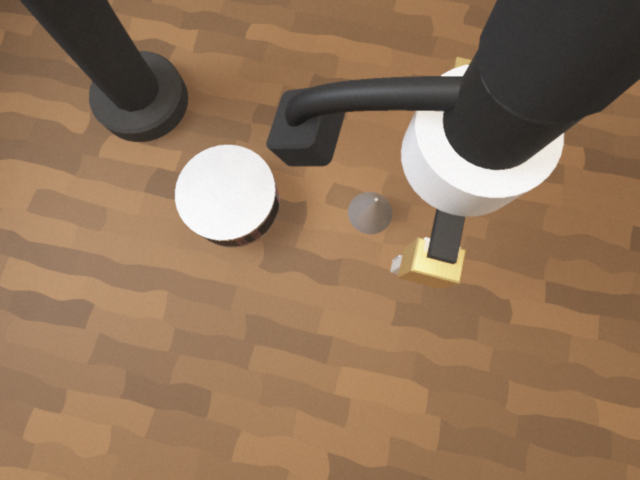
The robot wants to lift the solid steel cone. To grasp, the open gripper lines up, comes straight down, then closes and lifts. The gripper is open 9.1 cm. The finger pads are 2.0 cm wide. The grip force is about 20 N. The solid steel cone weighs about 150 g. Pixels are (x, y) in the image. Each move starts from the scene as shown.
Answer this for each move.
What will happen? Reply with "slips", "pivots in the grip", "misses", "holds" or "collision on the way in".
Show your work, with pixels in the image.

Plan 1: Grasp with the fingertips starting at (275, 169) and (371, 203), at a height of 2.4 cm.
Way in: a finger hits the solid steel cone at (374, 199).
Answer: collision on the way in

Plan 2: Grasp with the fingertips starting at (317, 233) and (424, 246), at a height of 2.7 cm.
Way in: clear.
Between the pads: nothing. They close 1.5 cm to the side of it.
Answer: misses
